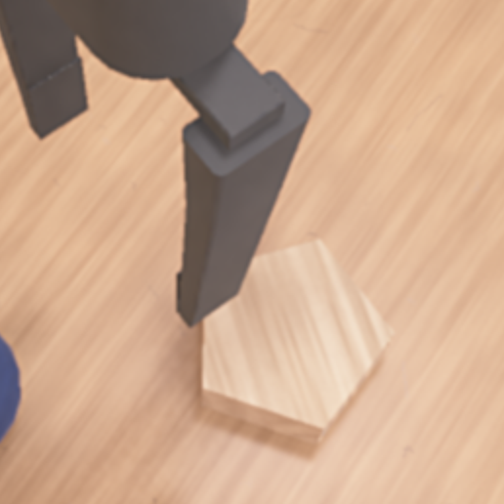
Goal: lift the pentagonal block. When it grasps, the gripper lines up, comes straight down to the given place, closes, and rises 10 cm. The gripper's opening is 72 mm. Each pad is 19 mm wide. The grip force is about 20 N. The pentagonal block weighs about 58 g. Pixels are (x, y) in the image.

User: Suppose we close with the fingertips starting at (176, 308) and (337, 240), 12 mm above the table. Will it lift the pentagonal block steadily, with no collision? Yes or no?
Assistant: Yes
